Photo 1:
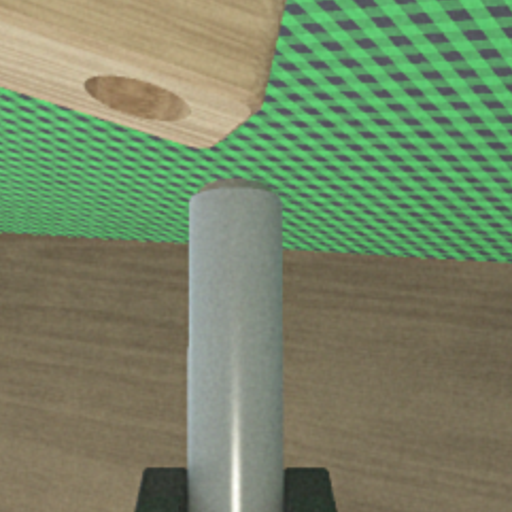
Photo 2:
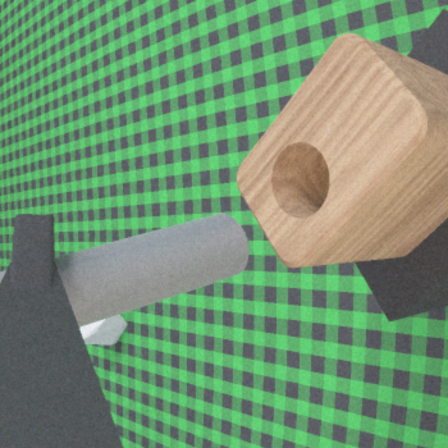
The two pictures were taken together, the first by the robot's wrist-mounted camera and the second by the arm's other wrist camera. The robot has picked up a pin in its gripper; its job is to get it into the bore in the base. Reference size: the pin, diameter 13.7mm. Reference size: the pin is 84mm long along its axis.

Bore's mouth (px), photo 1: (137, 99)
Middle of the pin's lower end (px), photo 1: (235, 188)
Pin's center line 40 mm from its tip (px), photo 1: (235, 459)
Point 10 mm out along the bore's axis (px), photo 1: (122, 162)
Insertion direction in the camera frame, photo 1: [0.22, -0.97, 0.13]
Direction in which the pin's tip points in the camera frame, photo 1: [0.00, -0.99, 0.16]
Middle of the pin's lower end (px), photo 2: (234, 242)
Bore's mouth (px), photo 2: (299, 180)
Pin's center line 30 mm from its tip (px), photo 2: (116, 277)
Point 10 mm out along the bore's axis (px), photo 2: (269, 178)
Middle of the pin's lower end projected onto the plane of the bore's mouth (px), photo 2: (263, 241)
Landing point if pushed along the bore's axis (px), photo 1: (249, 127)
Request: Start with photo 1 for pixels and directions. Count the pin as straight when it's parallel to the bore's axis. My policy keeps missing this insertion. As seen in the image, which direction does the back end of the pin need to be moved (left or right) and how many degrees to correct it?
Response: Left, 12 degrees
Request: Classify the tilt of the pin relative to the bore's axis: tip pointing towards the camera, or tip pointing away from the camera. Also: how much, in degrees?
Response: Away, 3 deg
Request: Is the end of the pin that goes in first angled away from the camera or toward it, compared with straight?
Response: away
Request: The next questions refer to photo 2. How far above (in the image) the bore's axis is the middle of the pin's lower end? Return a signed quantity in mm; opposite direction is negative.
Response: -13.4
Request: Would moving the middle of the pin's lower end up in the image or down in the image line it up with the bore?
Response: Up
